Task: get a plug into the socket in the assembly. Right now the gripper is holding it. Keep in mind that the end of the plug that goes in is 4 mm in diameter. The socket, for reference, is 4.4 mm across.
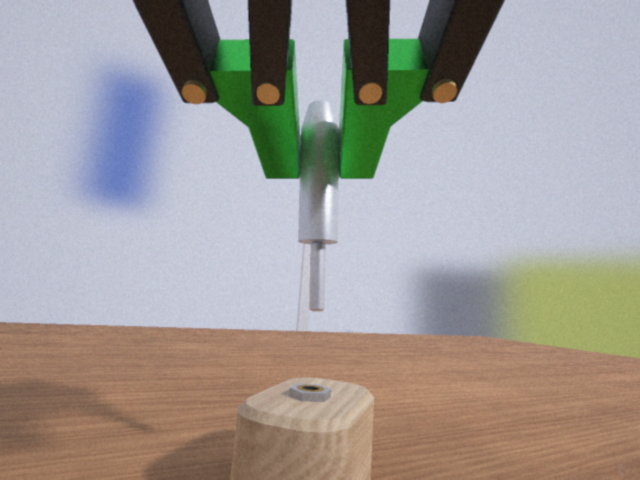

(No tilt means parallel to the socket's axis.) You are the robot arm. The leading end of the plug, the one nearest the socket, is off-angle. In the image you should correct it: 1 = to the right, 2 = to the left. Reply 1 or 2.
2
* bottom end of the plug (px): (316, 311)
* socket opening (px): (310, 388)
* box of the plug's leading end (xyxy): [311, 310, 322, 311]
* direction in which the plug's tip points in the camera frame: [-0.02, 0.99, -0.15]
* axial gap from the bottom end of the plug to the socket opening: 18.8 mm
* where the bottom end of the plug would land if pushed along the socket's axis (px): (311, 388)
